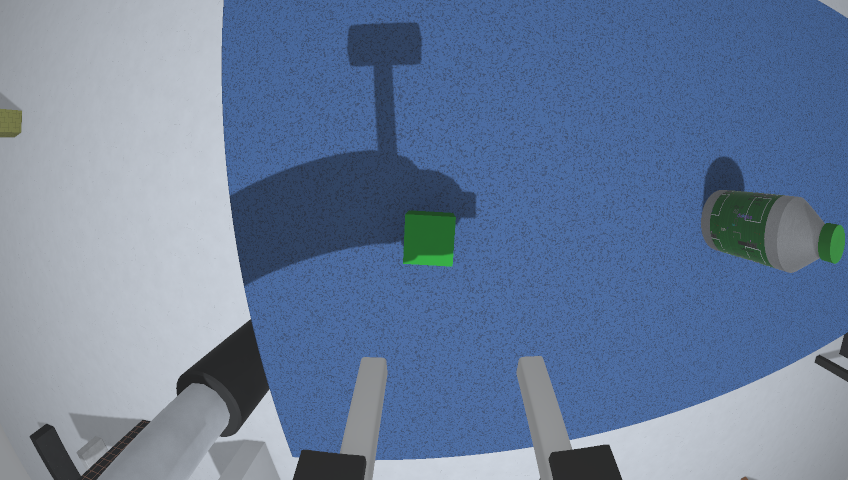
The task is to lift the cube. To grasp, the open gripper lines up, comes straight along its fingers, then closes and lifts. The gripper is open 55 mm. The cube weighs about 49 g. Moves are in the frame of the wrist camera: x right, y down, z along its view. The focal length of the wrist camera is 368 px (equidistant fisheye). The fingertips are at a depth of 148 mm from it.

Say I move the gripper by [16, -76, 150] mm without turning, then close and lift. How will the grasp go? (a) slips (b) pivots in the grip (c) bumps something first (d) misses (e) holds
c
